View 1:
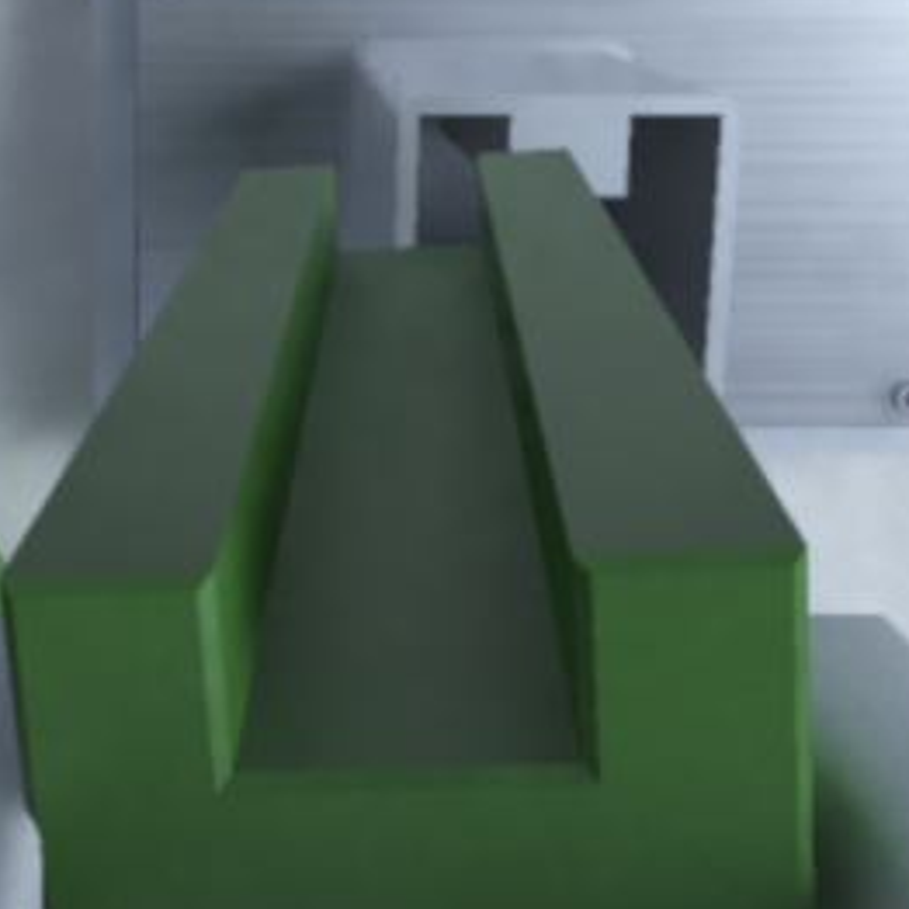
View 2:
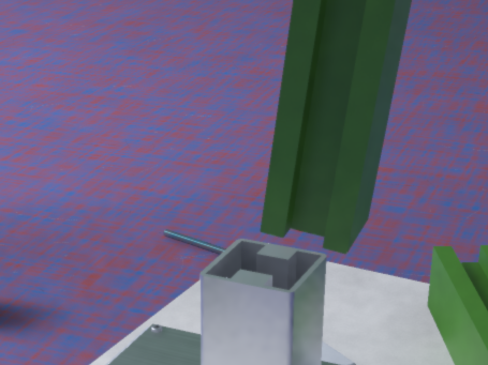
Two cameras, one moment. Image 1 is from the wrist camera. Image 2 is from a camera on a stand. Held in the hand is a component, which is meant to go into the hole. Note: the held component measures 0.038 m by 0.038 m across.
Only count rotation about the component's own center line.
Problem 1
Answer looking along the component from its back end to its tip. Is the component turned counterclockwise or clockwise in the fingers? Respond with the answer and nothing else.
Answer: counterclockwise
